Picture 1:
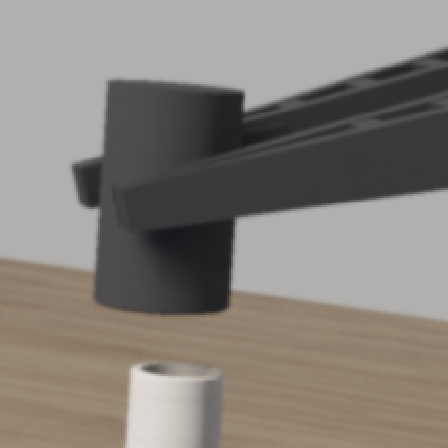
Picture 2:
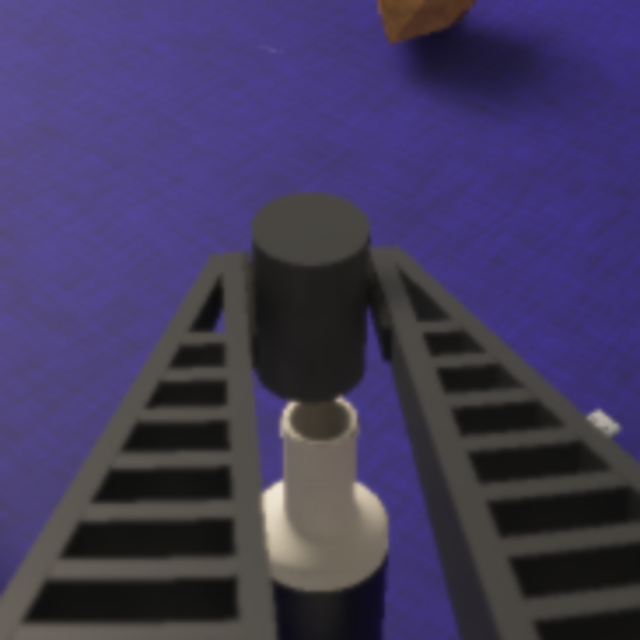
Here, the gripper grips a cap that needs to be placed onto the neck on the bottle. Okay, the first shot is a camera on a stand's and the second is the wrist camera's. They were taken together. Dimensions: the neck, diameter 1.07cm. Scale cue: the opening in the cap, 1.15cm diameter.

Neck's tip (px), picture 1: (178, 369)
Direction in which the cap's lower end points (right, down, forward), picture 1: [-0.09, 0.99, 0.11]
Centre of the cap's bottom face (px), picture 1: (161, 304)
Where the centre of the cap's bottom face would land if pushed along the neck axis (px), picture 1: (157, 371)
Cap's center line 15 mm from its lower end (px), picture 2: (310, 286)
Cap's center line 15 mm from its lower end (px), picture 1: (170, 174)
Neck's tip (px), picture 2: (320, 418)
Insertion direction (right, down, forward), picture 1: [-0.09, 0.99, 0.11]
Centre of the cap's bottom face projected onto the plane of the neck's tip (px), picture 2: (309, 405)

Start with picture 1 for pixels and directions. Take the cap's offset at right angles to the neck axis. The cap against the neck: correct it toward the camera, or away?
away

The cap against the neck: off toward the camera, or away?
toward the camera
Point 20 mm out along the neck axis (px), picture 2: (321, 315)
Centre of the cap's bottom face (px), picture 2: (310, 366)
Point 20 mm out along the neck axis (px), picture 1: (190, 198)

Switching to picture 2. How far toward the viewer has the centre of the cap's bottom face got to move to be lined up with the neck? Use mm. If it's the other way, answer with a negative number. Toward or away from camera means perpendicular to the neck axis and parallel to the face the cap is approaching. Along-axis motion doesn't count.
+3

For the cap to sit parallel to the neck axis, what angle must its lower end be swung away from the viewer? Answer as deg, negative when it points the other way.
0
